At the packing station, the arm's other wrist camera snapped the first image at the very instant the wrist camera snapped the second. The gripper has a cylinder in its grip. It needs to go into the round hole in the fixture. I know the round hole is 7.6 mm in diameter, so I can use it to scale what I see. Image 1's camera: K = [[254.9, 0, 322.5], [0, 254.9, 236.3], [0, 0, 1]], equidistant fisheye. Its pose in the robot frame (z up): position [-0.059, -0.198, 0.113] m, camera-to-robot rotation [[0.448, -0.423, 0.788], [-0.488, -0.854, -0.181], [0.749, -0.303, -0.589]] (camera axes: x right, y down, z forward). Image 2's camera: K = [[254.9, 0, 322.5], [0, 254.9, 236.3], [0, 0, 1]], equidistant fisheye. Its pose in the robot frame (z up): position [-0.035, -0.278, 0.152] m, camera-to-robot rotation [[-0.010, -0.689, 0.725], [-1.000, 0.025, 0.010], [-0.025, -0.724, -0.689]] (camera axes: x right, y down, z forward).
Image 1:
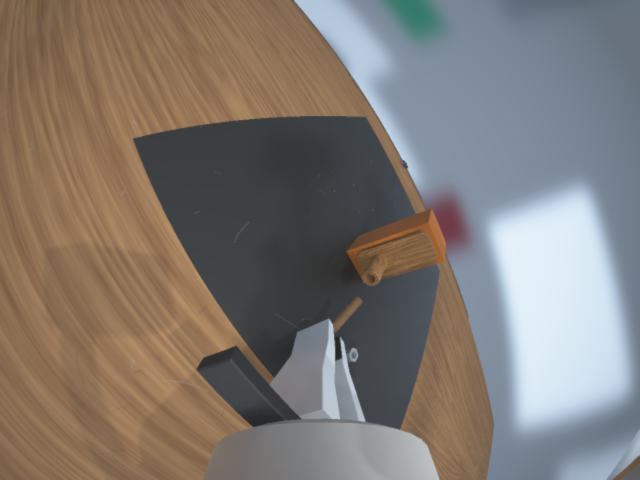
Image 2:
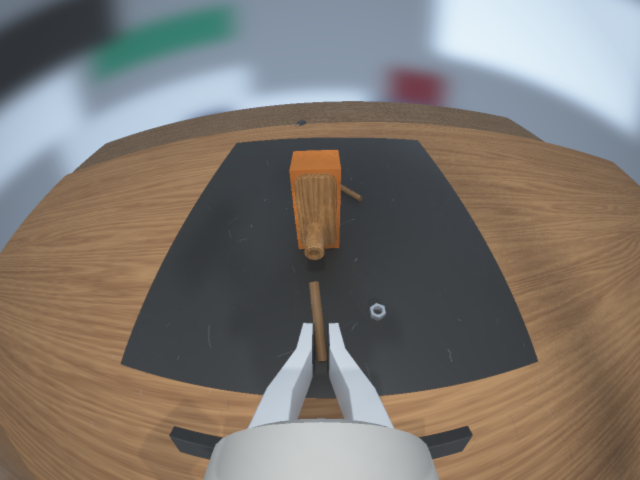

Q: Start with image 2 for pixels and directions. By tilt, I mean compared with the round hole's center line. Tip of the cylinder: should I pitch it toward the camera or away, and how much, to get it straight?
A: Away, 24°

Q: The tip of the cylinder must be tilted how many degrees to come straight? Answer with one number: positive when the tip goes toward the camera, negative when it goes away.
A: -24°

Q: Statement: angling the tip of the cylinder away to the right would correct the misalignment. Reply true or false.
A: true

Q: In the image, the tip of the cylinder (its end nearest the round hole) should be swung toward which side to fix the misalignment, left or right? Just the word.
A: right

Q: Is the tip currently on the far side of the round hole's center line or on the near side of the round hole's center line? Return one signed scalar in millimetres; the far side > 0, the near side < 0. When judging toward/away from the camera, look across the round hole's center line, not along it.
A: -0.6

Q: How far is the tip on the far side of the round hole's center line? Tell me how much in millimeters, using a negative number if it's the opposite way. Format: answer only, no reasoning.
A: -0.6

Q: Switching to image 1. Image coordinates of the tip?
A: (358, 299)

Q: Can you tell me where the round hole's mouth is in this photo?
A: (370, 278)

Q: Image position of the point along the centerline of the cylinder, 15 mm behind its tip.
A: (343, 316)

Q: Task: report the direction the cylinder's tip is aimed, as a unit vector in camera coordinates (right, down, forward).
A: [0.67, -0.59, 0.46]

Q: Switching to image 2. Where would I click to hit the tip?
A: (313, 282)

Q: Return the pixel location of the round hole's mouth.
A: (314, 253)

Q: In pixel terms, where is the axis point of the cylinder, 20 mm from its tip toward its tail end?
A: (317, 315)

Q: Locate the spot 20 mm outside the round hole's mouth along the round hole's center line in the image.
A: (314, 277)

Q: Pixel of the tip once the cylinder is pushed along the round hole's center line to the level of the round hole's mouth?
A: (314, 253)

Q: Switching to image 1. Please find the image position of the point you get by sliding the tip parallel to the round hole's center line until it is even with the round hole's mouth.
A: (370, 278)
